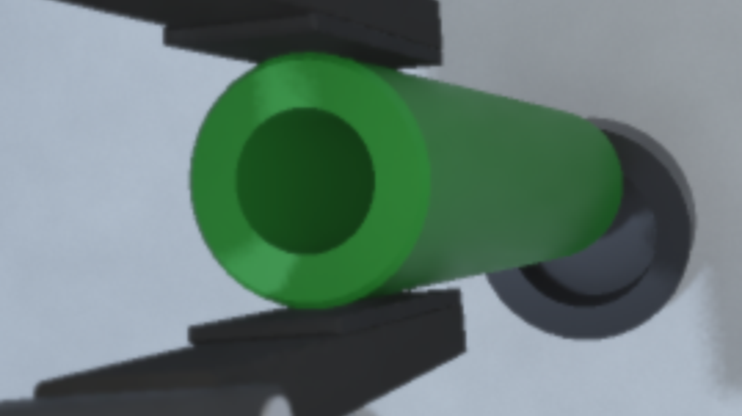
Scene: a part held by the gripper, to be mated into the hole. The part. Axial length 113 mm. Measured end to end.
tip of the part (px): (549, 184)
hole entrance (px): (582, 235)
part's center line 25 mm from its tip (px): (514, 183)
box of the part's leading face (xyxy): [477, 109, 622, 257]
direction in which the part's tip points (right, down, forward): [0.19, -0.04, 0.98]
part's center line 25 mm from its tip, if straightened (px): (524, 208)
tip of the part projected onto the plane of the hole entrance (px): (551, 181)

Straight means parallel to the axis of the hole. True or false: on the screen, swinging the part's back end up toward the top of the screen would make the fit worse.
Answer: True

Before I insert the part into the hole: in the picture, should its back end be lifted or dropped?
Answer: Dropped

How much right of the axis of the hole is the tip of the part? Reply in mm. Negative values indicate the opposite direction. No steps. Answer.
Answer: -5.7

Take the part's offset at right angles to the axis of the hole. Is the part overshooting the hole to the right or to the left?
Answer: left

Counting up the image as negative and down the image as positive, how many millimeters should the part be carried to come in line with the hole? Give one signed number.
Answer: +10.1 mm

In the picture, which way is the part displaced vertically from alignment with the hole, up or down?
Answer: Up
